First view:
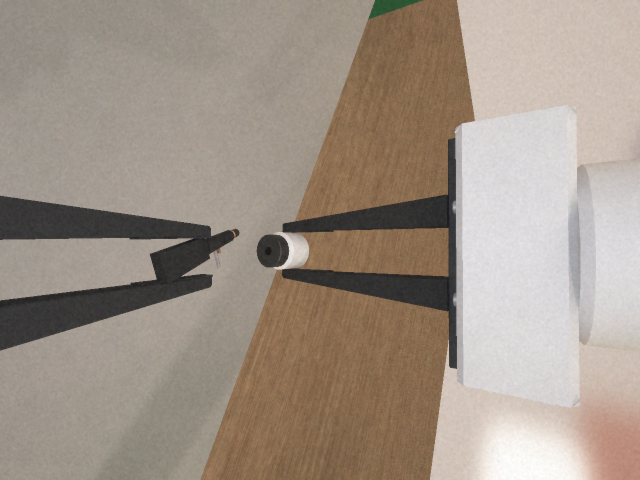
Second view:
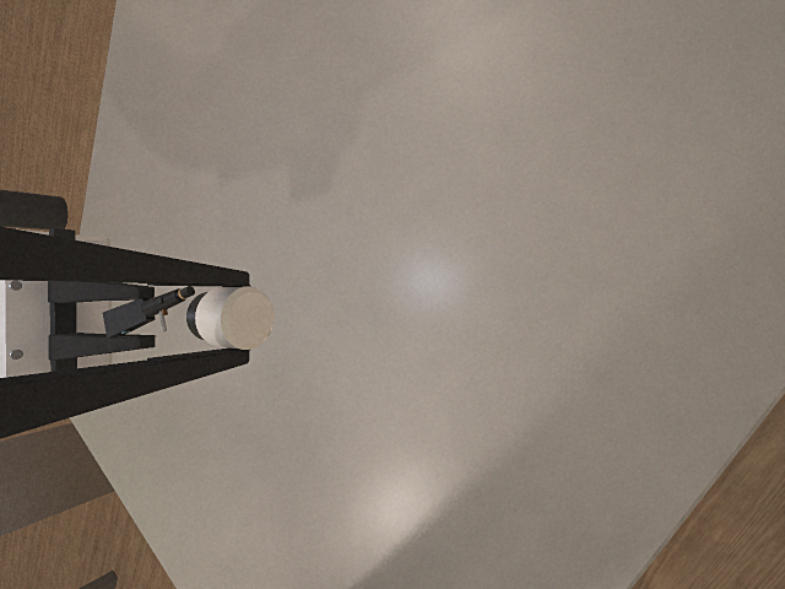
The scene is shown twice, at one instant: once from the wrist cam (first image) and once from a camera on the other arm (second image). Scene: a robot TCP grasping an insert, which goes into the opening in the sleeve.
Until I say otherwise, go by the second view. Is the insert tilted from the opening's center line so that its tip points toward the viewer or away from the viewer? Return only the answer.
away
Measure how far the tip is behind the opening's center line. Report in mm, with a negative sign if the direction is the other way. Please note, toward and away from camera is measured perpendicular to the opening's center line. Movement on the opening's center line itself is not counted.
3.3
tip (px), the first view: (236, 232)
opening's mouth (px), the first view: (268, 251)
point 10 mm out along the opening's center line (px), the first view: (254, 251)
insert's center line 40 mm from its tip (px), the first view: (175, 261)
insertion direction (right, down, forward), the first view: [0.55, 0.01, 0.83]
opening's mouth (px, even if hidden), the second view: (209, 316)
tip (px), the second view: (190, 290)
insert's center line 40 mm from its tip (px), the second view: (122, 319)
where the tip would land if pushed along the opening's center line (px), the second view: (219, 290)
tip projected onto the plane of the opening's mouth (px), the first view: (263, 233)
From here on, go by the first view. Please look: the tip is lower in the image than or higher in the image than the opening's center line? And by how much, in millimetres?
higher, 9.0 mm
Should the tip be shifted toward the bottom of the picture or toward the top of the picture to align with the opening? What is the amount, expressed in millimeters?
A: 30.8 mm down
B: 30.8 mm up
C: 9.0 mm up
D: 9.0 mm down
D
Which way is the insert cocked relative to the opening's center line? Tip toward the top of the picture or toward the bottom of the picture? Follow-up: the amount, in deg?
up, 17°
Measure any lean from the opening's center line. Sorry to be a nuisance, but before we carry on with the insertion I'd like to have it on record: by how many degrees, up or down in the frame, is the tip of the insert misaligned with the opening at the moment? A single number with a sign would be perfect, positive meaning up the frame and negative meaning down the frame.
+17°
